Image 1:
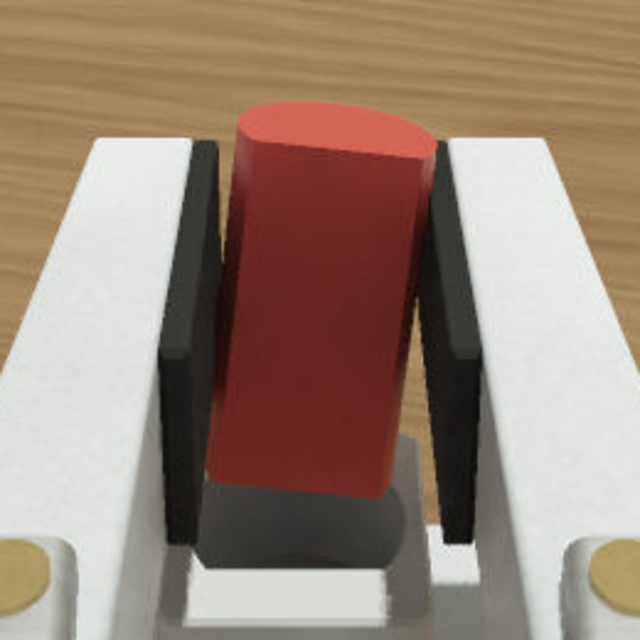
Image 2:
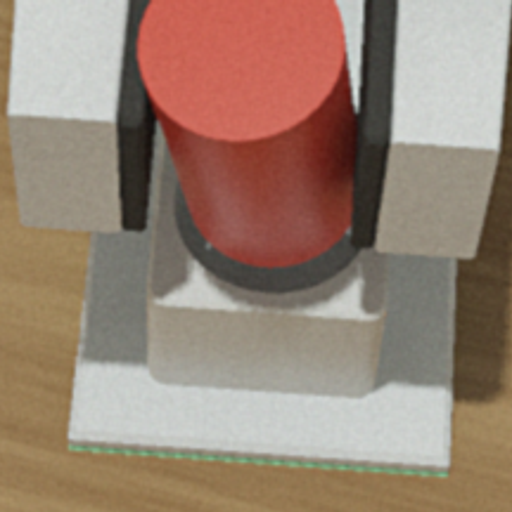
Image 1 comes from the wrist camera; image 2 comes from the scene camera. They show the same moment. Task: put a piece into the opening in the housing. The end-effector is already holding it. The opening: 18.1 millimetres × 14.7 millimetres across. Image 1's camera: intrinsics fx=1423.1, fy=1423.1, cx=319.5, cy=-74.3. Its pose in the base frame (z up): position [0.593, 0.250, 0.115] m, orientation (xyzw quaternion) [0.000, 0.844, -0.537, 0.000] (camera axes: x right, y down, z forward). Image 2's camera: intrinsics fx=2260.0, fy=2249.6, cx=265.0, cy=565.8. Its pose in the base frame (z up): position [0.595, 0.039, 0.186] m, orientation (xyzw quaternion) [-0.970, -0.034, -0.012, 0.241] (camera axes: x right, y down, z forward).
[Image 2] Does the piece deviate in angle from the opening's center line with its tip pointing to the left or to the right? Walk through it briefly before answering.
Tip at (274, 182)
20 mm back along its center line: (252, 88)
If it were straight, that would be at (284, 47)
The difference has a component of 29.0 px to the left
At about 12.46 px/mm, that's 29.0 / 12.46 = 2.3 mm
Its rear end leans asin(2.3 / 20) = 7° that way, so its tip points to the right
Final answer: right
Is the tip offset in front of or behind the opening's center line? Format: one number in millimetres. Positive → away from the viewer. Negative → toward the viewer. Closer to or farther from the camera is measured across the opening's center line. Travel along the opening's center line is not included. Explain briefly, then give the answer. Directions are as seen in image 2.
Image 2: tip at (274, 182), opening at (273, 206)
Image 1: tip at (297, 460), opening at (296, 518)
Let g be the gap along the axis, d the offset away from image 2's camera, and s the offset to the right in image 2
s ≈ 0.0 mm
In image 2 it looks 2.1 mm out along the axis: 0.53 g + 0.85 d = 2.1
In image 1 it looks 4.4 mm out along the axis: 0.74 g - 0.68 d + 0.01 s = 4.4
Solving: g = 5.2 mm, d = -0.8 mm
Final answer: -0.8
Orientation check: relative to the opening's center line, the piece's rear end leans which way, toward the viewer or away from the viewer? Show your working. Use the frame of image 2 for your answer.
If it were straight, the piece would be seen about 33° from end-on
It's seen about 22° from end-on
Its rear end leans 33 - 22 = 11° toward the viewer, so its tip points away from the viewer
Final answer: toward
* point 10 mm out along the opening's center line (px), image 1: (296, 419)
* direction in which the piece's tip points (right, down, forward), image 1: [-0.12, 0.98, 0.16]
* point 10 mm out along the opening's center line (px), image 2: (277, 145)
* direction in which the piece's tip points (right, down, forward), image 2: [0.09, 0.21, 0.97]
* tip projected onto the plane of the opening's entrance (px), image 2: (272, 213)
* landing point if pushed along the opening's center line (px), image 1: (297, 511)
